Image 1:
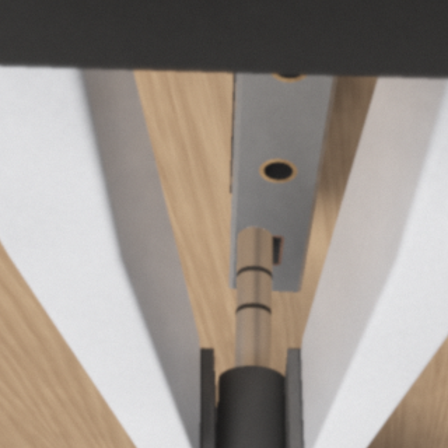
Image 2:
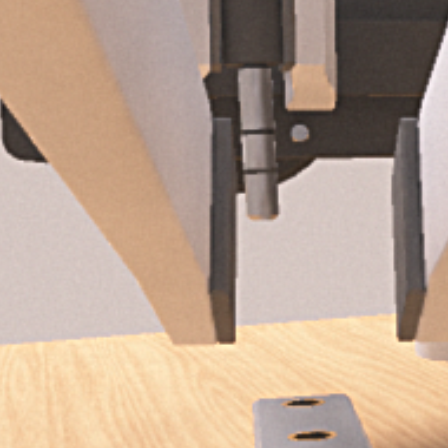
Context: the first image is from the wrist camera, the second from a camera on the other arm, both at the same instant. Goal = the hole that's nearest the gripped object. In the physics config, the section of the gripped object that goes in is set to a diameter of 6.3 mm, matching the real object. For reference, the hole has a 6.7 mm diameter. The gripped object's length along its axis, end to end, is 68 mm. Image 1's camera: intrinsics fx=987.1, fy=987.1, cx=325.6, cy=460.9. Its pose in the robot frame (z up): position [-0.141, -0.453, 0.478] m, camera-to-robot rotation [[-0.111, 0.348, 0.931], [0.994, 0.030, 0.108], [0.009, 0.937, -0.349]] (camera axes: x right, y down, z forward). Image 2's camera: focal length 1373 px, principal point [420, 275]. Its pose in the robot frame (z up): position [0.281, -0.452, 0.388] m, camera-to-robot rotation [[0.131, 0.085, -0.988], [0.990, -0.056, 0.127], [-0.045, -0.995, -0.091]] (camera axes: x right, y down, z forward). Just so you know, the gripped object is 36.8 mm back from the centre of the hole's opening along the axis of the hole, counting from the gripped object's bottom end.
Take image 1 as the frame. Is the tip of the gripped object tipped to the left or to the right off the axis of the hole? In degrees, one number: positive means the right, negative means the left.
0.1
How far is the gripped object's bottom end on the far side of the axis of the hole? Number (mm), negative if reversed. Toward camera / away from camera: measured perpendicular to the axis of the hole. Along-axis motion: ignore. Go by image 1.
1.7
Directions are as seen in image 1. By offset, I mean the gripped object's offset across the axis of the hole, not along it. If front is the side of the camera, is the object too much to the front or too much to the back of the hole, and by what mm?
Too much to the back, 1.7 mm.
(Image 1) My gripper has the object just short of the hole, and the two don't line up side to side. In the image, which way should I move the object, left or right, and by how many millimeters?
Right, 6.1 mm
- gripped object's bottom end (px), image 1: [255, 232]
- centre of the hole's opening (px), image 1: [289, 66]
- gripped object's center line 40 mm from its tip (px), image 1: [251, 434]
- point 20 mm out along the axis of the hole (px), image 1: [289, 151]
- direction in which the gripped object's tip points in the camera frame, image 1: [-0.01, -0.93, 0.37]
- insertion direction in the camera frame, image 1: [-0.01, -0.94, 0.35]
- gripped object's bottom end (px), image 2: [263, 220]
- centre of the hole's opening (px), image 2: [303, 403]
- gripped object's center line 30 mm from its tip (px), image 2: [254, 64]
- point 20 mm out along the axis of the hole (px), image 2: [298, 303]
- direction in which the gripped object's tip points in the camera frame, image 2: [0.05, 1.00, 0.07]
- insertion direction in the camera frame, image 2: [0.04, 0.99, 0.09]
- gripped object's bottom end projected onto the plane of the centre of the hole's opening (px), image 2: [273, 407]
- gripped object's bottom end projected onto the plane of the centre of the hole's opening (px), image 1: [258, 71]
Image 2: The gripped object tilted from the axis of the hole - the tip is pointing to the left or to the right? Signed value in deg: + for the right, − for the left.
0.1
